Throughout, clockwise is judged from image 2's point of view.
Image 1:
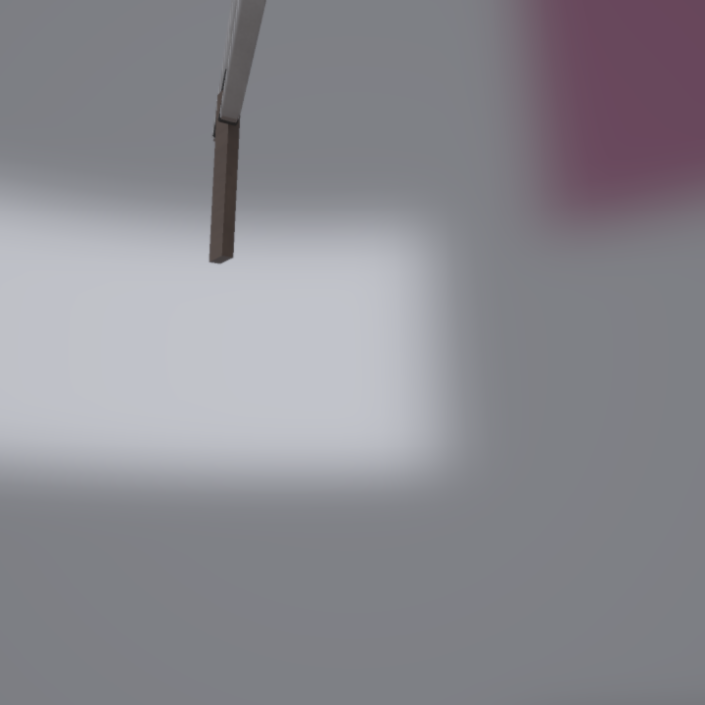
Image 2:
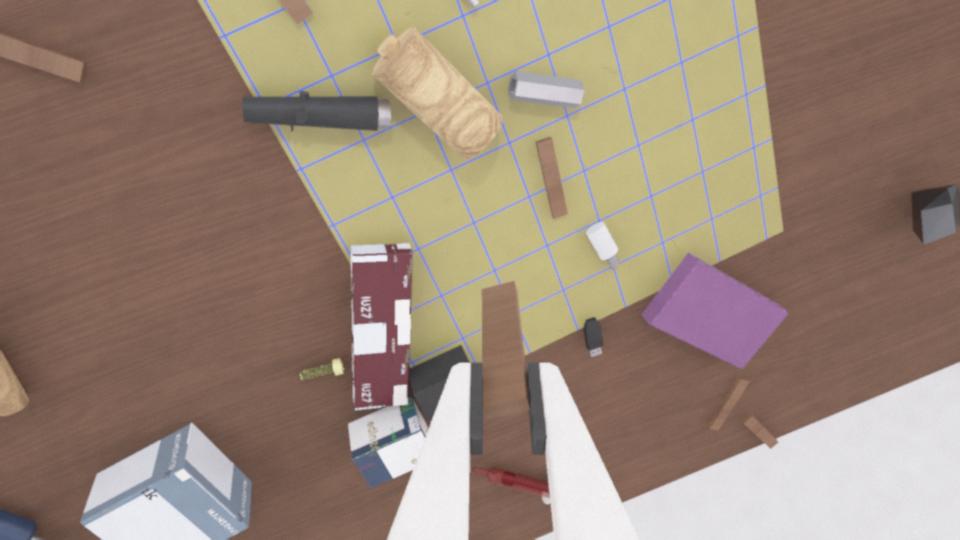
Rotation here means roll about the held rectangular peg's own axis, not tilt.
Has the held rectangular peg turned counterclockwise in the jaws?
Yes
